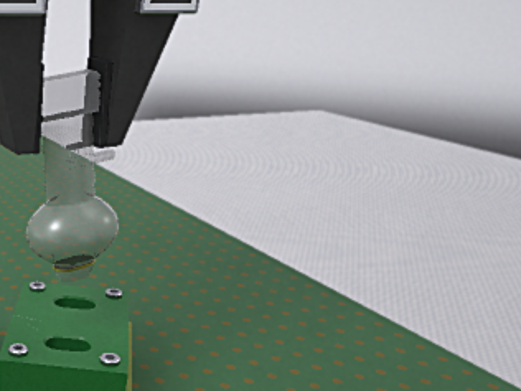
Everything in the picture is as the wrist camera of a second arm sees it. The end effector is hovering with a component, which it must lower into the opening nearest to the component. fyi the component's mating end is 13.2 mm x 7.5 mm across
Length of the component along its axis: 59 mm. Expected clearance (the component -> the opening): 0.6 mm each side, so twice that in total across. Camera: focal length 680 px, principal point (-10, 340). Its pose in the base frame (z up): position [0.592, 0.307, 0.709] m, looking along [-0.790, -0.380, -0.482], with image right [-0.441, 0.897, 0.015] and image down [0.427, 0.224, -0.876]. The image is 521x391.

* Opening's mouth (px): (68, 342)
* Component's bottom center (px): (74, 276)
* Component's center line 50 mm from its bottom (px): (66, 109)
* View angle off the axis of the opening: 61°
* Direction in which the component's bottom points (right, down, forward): [0.10, 0.85, 0.51]
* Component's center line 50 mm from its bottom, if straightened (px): (88, 106)
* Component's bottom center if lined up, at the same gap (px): (72, 283)
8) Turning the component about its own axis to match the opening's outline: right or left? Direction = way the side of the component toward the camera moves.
Left
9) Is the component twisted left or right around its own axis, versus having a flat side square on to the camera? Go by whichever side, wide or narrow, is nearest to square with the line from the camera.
Right
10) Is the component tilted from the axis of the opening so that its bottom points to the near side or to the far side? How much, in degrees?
Far side, 3°
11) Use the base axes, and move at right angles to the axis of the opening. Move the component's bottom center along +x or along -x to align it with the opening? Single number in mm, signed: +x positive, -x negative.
5
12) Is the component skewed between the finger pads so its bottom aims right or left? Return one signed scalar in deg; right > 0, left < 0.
7
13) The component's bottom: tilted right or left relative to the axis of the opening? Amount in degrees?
Right, 6°
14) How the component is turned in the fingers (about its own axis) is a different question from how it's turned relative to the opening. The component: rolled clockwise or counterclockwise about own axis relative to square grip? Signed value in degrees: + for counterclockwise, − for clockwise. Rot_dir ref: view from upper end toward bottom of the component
0
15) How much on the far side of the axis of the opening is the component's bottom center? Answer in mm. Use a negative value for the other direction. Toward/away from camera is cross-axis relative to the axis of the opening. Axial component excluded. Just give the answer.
5
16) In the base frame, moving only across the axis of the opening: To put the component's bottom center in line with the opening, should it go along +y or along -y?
+y
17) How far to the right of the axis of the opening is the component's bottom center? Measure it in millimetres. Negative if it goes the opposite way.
0
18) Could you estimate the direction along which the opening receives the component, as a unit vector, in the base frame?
[0.00, 0.00, -1.00]
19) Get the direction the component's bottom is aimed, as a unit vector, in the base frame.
[-0.09, 0.09, -0.99]
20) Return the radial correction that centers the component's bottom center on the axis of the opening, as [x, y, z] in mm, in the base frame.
[4.7, 1.2, 0.0]
